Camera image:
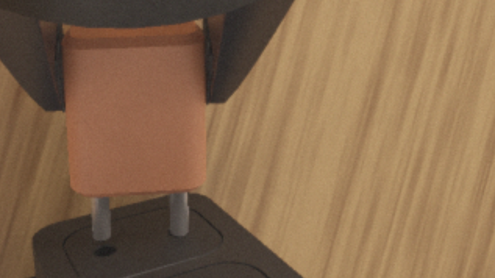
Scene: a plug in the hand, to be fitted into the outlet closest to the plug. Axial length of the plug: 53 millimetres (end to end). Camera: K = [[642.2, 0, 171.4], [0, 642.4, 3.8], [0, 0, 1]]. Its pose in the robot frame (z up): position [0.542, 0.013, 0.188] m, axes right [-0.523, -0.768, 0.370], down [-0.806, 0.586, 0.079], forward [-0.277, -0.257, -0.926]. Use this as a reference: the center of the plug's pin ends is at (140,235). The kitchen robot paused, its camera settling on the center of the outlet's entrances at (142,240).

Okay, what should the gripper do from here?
Tilt the plug's tail end 3° left and 7° away from the camera, pivoting on its leading end. Roll it 18° counterclockwise, as seen from its tail end. Shift the plug 0.9 mm towards the camera. Then slide it straight in.
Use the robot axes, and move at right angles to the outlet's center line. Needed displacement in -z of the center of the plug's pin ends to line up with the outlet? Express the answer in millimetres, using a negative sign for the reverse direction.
-1.0
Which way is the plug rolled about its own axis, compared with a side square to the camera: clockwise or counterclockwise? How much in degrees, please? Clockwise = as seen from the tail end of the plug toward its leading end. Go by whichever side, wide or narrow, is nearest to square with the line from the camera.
0°
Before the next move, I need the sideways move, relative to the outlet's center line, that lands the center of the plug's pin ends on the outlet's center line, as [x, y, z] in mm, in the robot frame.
[0.0, 0.0, 1.0]
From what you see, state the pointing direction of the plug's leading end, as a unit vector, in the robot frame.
[-0.86, 0.49, -0.14]
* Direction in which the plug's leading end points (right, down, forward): [0.02, 0.97, 0.24]
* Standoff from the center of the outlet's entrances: 0.9 mm
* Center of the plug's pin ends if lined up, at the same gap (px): (141,236)
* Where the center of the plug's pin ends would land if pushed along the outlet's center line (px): (141,238)
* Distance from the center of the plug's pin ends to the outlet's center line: 1.0 mm
